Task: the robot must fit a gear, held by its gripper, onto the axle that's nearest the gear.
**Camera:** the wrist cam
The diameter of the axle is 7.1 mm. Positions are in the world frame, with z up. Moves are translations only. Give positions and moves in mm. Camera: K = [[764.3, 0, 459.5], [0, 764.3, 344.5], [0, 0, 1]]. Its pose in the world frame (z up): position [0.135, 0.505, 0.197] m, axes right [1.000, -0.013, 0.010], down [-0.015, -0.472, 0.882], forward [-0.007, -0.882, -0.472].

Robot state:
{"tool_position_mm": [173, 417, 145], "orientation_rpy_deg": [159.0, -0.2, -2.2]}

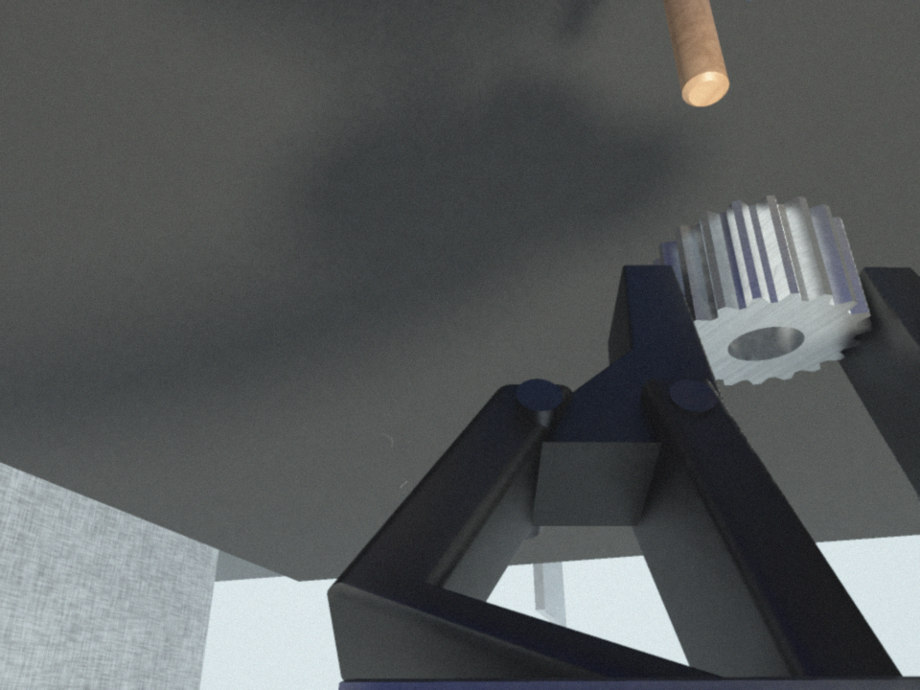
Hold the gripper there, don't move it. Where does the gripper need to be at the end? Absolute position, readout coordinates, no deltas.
[173, 417, 145]
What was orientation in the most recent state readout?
[159.0, -0.2, -2.2]
